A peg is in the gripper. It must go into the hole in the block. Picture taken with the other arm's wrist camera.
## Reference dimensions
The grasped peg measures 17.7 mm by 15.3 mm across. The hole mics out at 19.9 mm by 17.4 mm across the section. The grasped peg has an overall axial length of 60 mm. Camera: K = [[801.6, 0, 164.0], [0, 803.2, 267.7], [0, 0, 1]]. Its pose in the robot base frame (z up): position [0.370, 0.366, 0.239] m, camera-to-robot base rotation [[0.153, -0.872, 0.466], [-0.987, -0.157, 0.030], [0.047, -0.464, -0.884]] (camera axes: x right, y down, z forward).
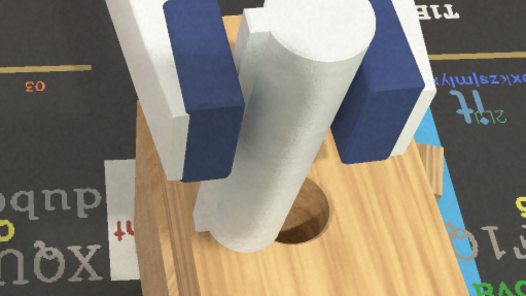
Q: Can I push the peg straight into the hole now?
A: No. Swing the peg's back end 3° left and 3° to the far side, pivoting on its bottom. Move the peg 7.9 mm right and 6.6 mm to the far side. Then push it straight in.

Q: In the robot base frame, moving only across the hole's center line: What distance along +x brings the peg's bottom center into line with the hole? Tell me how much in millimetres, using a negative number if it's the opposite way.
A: 5.4

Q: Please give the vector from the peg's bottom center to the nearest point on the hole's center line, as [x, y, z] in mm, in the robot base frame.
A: [5.4, -8.8, 0.0]

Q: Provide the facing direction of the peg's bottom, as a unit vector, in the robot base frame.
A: [0.06, 0.05, -1.00]

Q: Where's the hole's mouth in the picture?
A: (288, 205)

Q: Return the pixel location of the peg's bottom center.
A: (243, 219)

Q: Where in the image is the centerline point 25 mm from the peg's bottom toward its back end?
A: (268, 152)

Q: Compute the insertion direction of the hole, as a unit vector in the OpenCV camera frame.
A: [-0.05, 0.46, 0.88]

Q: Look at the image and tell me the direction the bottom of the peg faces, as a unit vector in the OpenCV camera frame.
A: [-0.08, 0.40, 0.91]

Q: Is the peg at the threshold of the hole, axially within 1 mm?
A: yes

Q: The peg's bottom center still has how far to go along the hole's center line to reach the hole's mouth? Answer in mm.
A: 0.7 mm

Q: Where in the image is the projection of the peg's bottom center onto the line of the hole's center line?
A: (288, 203)

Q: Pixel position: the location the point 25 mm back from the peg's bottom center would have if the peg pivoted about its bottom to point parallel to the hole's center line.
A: (262, 144)

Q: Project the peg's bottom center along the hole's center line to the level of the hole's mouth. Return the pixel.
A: (242, 220)

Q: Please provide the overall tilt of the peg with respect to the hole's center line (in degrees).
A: 4
